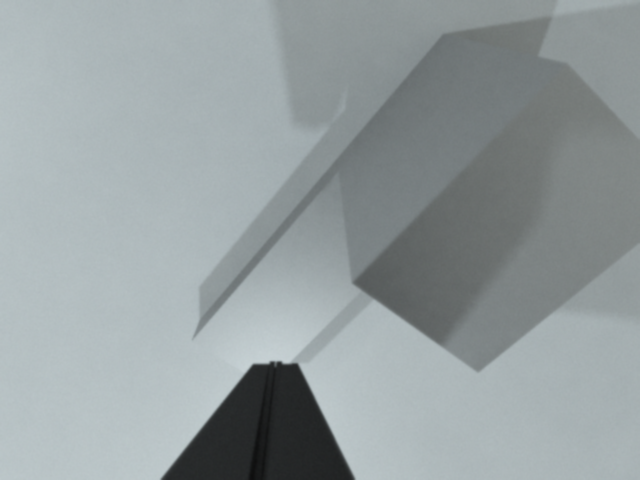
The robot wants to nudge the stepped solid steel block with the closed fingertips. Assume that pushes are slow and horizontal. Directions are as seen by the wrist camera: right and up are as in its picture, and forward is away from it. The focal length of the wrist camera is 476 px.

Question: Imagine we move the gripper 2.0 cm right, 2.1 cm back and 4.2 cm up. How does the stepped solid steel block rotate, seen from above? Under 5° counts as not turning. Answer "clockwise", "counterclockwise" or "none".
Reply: clockwise

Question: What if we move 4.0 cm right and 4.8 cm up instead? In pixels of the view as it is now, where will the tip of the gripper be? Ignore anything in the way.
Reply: (453, 180)

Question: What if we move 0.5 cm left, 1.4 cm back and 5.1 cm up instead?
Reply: (244, 156)

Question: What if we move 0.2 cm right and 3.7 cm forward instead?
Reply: (295, 351)

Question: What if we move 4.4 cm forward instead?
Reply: (290, 347)
